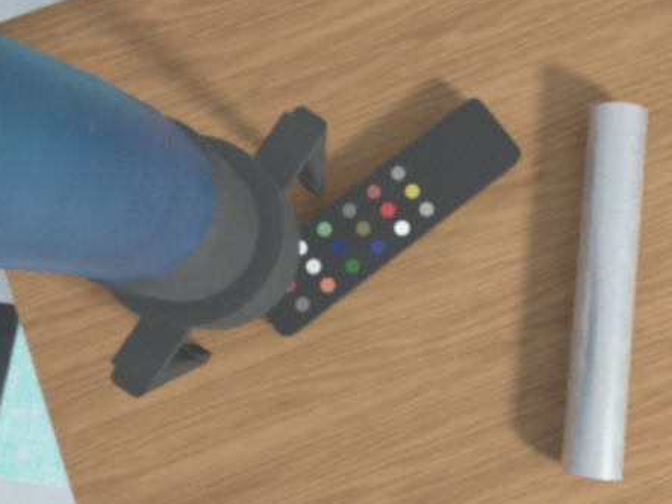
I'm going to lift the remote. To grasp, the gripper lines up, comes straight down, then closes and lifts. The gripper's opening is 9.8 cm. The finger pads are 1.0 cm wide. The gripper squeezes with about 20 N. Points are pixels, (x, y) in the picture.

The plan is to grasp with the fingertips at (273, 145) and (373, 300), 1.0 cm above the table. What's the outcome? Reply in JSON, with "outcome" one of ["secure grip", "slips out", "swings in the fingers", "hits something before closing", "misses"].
{"outcome": "secure grip"}
